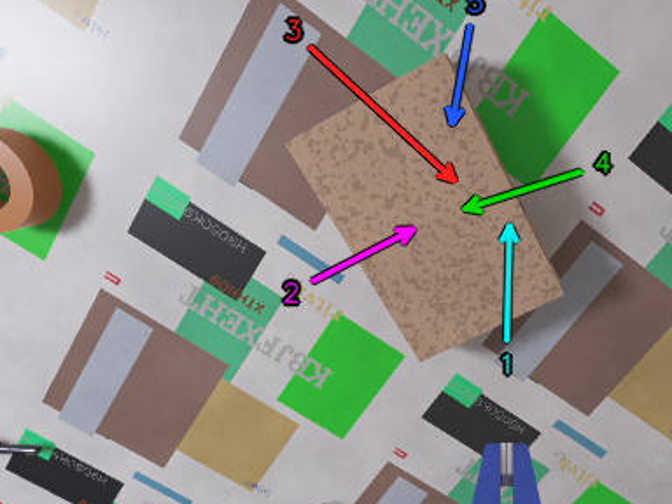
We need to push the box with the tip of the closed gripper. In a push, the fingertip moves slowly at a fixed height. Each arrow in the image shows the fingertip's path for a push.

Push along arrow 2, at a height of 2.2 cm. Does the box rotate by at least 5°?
No.
